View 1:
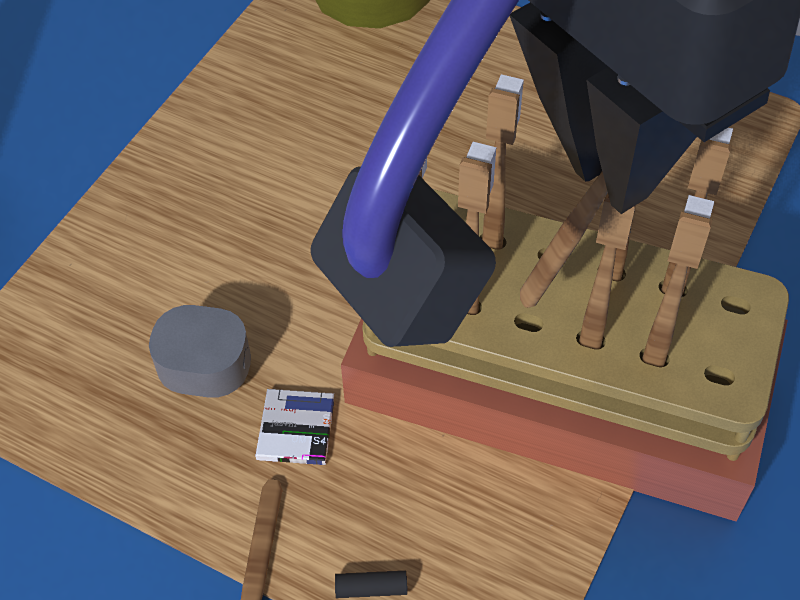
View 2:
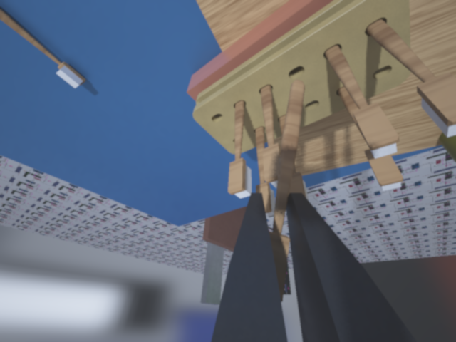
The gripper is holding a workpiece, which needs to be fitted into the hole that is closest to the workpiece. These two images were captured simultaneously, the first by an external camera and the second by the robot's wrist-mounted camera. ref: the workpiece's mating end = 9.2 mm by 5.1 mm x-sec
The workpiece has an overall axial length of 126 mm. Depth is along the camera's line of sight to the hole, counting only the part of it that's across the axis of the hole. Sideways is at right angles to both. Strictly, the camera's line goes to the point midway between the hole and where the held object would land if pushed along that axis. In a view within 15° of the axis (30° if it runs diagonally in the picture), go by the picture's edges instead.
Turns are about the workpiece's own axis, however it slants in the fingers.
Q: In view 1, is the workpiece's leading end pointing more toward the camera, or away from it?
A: away
